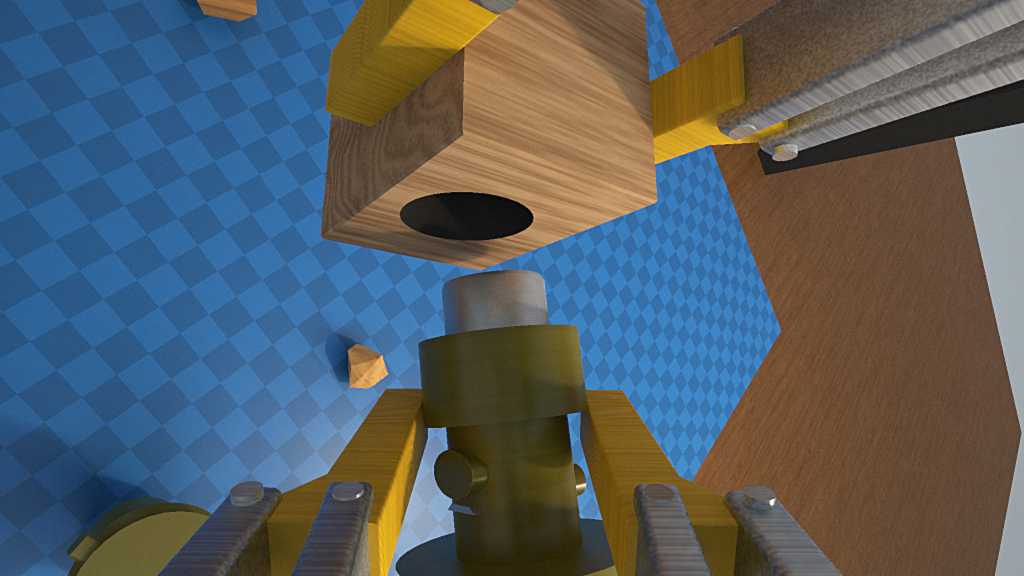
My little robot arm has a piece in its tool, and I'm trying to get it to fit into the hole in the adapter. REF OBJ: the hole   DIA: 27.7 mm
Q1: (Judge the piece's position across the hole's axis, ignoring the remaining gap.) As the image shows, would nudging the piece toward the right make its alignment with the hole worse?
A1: Yes

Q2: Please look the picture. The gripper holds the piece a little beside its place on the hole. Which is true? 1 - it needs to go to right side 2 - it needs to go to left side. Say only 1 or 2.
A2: 2

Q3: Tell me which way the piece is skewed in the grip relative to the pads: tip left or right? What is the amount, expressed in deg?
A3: left, 6.4°

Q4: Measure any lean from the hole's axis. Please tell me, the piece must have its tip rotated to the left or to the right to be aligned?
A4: To the right.

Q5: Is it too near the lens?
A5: No

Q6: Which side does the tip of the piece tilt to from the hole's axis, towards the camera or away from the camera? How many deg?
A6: towards, 3.4°

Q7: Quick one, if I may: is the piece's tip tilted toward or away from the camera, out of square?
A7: Toward
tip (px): [492, 281]
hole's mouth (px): [467, 218]
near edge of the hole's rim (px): [465, 191]
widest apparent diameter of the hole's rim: 134 px
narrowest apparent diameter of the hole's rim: 48 px
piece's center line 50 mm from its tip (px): [515, 502]
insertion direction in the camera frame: [0.00, -0.97, 0.25]
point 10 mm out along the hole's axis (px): [466, 265]
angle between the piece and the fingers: 68.2°
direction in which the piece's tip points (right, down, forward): [-0.10, -0.98, 0.18]
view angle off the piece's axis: 78.7°
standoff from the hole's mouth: 8 mm
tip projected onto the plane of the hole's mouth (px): [492, 247]
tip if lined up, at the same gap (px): [466, 257]
